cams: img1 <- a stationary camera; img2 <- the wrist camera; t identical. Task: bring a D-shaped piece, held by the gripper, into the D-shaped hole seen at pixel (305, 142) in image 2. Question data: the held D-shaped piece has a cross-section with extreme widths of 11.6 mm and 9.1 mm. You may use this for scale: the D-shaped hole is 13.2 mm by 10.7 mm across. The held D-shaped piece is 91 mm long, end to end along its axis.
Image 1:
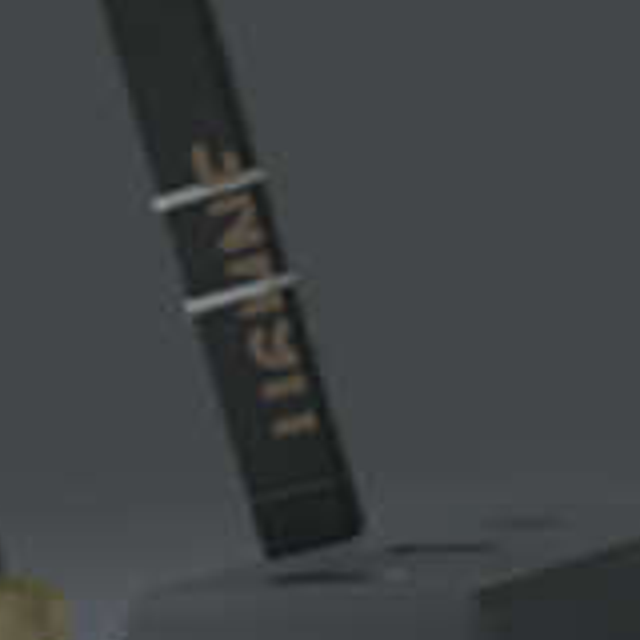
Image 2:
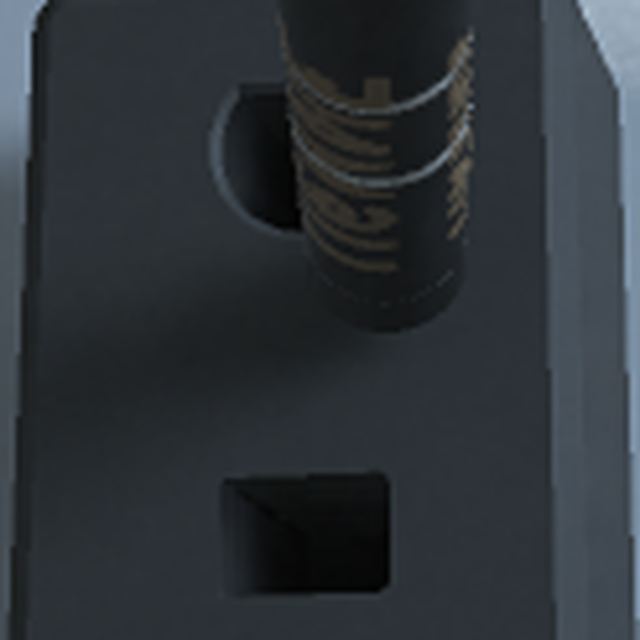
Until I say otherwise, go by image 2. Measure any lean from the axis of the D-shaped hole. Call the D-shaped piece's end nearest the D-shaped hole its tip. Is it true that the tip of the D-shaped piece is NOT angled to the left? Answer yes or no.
no

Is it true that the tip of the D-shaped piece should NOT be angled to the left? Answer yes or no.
yes

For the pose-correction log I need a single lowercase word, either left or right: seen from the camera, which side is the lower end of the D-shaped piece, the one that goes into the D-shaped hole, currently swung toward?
left

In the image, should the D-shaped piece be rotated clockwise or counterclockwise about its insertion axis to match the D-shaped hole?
clockwise

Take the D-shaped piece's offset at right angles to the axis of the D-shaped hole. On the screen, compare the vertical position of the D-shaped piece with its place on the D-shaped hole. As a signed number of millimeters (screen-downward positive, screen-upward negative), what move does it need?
-9.4 mm

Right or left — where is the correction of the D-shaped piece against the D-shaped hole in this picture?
Left

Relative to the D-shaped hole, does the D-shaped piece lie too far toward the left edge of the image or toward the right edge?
It lies too far toward the right edge.

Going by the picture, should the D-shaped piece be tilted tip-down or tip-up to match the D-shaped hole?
tip-up

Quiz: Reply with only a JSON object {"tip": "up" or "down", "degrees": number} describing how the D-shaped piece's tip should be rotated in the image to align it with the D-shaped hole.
{"tip": "up", "degrees": 8}

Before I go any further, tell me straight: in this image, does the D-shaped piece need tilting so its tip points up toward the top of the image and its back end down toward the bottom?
Yes
